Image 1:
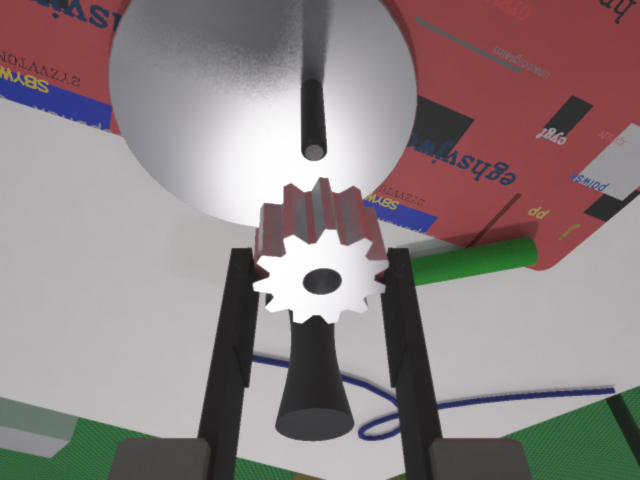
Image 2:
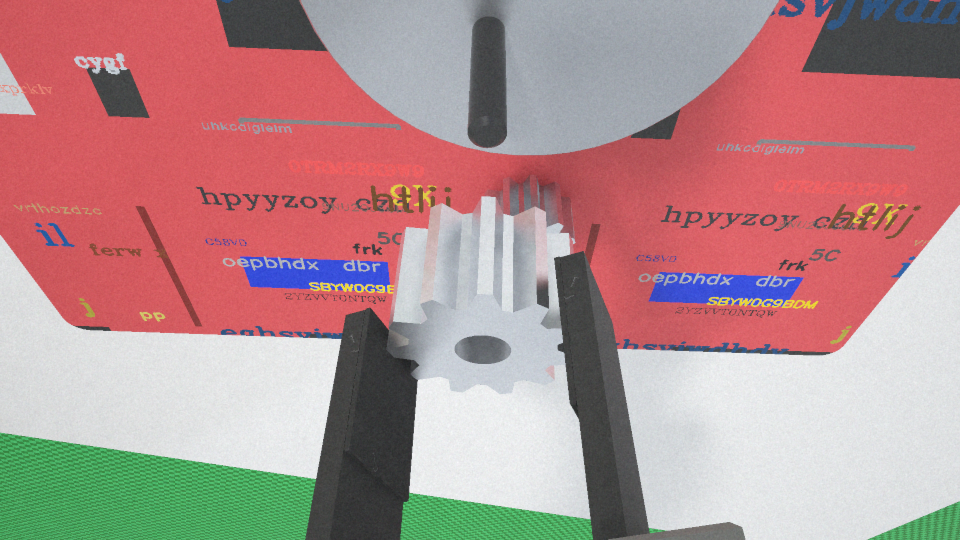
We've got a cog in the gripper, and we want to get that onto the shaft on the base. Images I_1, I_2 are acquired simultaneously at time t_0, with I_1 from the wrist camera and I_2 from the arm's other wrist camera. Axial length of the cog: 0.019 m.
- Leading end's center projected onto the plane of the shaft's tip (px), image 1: [313, 152]

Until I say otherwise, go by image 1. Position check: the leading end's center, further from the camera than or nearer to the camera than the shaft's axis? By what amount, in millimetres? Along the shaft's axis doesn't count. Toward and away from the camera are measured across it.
0 mm
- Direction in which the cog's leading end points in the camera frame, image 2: [0.04, -0.80, 0.60]
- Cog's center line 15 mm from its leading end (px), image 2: [483, 330]
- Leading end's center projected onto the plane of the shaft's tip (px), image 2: [487, 136]
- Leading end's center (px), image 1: [316, 227]

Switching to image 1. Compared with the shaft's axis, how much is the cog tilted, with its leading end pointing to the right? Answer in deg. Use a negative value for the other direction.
-2.4

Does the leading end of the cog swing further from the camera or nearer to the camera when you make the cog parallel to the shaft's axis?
Nearer

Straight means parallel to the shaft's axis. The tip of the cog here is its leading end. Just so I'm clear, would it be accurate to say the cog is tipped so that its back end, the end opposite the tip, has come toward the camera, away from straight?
Yes
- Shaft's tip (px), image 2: [487, 136]
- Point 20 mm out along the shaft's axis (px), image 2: [486, 202]
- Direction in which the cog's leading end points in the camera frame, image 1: [-0.07, -0.67, 0.74]
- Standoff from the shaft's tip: 34 mm
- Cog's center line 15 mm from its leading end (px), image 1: [320, 269]
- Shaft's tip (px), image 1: [314, 152]
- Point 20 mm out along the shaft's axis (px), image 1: [315, 193]
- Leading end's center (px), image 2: [486, 257]
